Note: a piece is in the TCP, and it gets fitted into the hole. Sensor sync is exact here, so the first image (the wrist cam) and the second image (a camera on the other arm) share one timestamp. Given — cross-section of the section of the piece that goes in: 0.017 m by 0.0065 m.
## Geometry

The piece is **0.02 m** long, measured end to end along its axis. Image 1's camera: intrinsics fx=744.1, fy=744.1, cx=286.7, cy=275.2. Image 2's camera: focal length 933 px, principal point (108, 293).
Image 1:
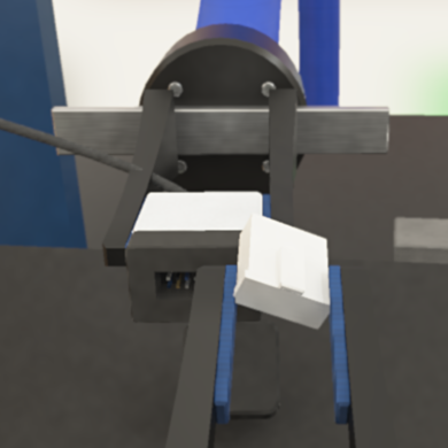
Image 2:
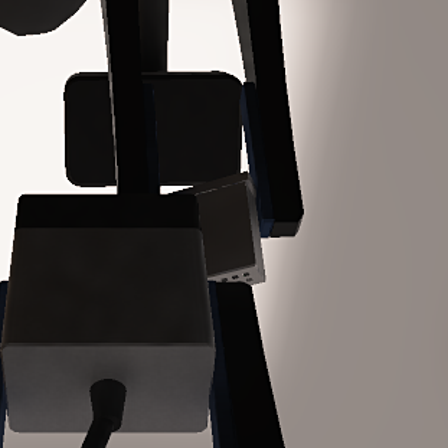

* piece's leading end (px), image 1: (283, 236)
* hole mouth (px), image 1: (195, 285)
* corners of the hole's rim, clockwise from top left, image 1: (154, 271), (234, 271), (235, 299), (156, 300)
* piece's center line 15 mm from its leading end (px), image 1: (282, 284)
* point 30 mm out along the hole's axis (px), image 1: (181, 358)
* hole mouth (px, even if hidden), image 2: (108, 237)
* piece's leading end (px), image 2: (215, 285)
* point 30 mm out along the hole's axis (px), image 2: (108, 139)
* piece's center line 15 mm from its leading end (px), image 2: (208, 217)
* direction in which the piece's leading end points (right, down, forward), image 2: [0.03, 0.86, -0.52]
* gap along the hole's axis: 1.7 mm
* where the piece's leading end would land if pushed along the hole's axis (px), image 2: (216, 291)
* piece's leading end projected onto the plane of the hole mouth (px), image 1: (282, 233)

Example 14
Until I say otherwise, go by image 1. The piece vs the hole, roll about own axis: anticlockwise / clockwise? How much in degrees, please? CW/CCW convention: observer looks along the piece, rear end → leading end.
24° clockwise

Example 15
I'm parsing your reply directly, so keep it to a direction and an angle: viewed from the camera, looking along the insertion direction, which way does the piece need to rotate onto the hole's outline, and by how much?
counterclockwise 24°

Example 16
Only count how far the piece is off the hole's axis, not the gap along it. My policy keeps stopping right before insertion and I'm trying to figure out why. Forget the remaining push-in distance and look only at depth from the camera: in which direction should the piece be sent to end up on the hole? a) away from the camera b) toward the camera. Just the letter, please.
a

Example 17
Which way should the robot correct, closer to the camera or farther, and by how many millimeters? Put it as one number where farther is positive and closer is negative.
+14.0 mm

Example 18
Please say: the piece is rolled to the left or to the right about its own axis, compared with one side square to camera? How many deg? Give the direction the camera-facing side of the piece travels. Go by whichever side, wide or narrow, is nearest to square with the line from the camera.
24° right

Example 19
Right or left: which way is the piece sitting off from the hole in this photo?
right

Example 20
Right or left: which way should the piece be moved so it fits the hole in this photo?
left

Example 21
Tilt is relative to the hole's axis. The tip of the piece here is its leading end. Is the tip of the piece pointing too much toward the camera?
Yes

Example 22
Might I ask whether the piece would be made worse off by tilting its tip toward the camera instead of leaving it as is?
Yes

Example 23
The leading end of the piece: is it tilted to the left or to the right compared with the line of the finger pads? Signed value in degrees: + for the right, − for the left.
0

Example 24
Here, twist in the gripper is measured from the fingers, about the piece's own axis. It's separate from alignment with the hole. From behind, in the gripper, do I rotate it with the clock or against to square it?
against

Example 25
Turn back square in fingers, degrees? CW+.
-24°

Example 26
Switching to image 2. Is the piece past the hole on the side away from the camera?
Yes

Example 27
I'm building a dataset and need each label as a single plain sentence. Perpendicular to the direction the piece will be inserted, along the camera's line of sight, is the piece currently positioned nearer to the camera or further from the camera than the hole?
It is positioned further from the camera.
